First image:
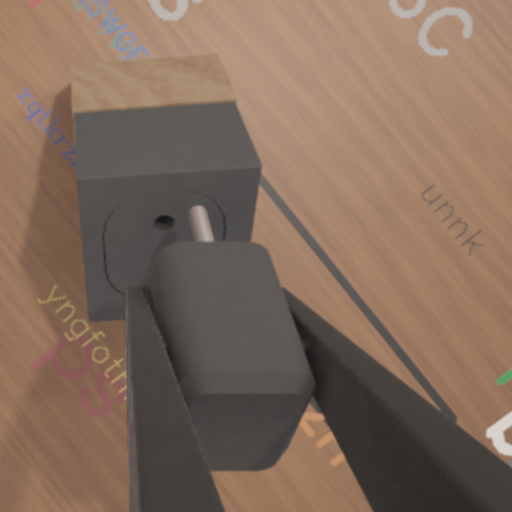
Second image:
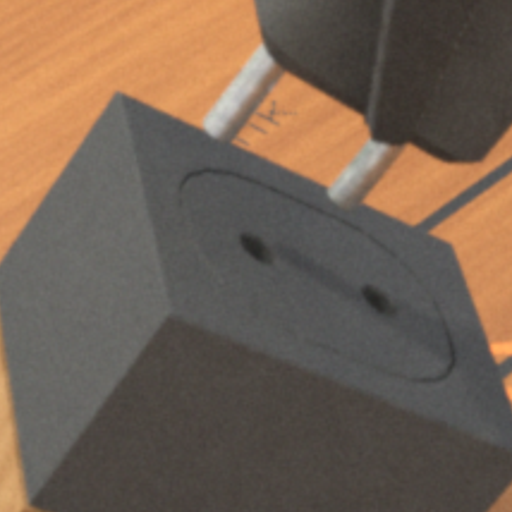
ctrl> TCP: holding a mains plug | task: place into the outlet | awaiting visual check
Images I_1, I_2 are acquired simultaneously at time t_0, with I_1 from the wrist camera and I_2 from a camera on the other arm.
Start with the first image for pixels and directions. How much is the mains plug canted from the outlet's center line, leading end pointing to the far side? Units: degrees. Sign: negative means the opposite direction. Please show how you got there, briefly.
If it were straight, the mains plug would be seen about 42° from end-on
It's seen about 44° from end-on
Its rear end leans 44 - 42 = 2° to the far side, so its leading end points to the near side
Final answer: -2

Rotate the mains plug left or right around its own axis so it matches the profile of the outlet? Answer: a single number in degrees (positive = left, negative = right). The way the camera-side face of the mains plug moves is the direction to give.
5

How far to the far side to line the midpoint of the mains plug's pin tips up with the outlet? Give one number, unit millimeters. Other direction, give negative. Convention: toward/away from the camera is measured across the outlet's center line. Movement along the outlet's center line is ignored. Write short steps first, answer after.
The first image: leading end at [191, 239], outlet at [163, 250]
The second image: leading end at [278, 168], outlet at [321, 275]
Let g be the gap along the axis, d the offset away from the first image's camera, and s the offset to the right in the first image
s ≈ 7.9 mm
In the first image it looks -1.5 mm out along the axis: 0.67 g + 0.74 d - 0.02 s = -1.5
In the second image it looks -12.3 mm across the axis (right is positive): 0.75 d - 0.66 s = -12.3
Solving: g = 8.4 mm, d = -9.4 mm
Final answer: 9.4

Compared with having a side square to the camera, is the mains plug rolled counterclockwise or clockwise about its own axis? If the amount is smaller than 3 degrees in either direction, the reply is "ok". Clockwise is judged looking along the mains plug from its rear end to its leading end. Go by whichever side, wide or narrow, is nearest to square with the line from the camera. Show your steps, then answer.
Across its leading end, its midline runs from [183, 239] to [199, 239]
Square to the camera, that would run from [183, 241] to [199, 237]
So it's rolled about 17° clockwise
Final answer: Clockwise
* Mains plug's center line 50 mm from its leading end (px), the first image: [230, 409]
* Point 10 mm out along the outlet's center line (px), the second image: [364, 219]
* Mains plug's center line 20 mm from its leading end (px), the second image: [370, 52]
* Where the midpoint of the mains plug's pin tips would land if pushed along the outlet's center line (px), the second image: [243, 217]
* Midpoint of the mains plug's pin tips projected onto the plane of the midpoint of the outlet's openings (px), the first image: [186, 218]
